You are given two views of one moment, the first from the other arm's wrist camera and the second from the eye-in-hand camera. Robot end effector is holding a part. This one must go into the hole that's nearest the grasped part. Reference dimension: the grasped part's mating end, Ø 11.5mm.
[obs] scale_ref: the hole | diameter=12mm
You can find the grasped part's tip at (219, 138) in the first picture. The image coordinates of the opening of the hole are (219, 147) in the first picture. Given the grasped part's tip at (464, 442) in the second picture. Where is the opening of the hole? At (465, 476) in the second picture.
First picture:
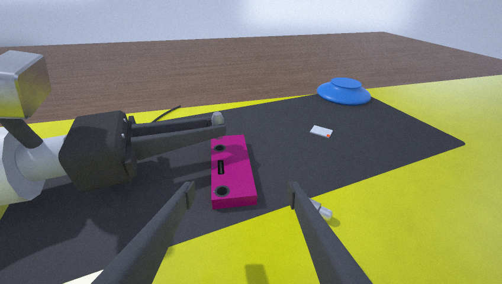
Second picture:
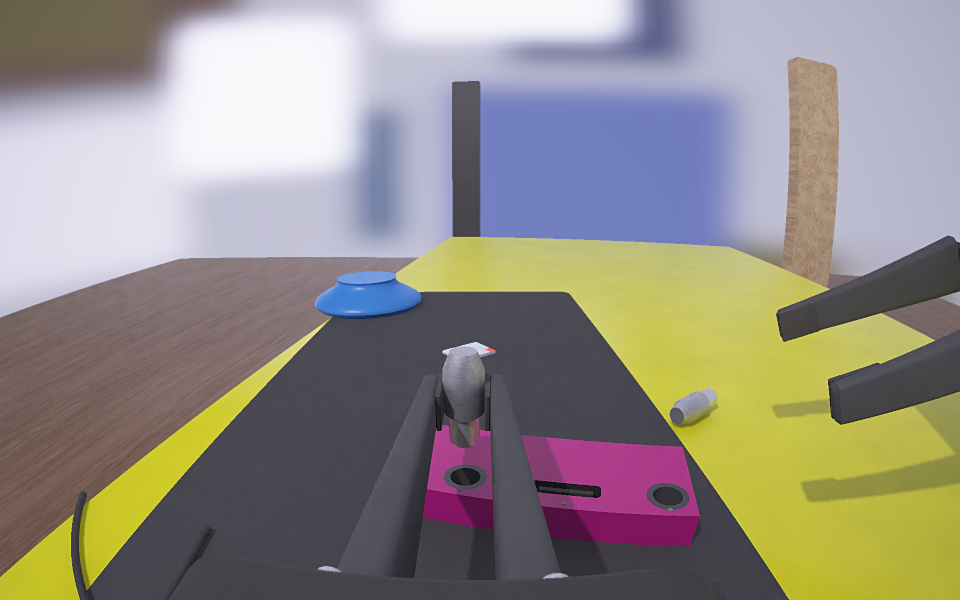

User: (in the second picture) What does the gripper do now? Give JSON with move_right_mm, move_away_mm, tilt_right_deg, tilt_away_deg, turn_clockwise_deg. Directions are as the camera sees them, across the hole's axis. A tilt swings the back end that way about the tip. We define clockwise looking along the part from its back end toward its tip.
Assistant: {"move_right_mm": 0.0, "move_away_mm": -0.2, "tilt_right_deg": 0, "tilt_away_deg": 0, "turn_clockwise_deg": 0}
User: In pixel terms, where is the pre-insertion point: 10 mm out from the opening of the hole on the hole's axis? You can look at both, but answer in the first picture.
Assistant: (219, 142)
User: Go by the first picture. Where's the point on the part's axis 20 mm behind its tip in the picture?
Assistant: (218, 125)
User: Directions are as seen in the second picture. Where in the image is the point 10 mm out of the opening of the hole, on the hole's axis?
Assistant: (465, 456)
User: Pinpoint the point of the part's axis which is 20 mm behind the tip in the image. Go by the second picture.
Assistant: (463, 395)
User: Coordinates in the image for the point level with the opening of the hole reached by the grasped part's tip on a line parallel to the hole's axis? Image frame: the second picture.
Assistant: (465, 476)
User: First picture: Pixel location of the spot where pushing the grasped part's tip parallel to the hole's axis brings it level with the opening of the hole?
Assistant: (219, 147)
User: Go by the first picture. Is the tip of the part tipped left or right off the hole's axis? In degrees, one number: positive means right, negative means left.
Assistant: 0
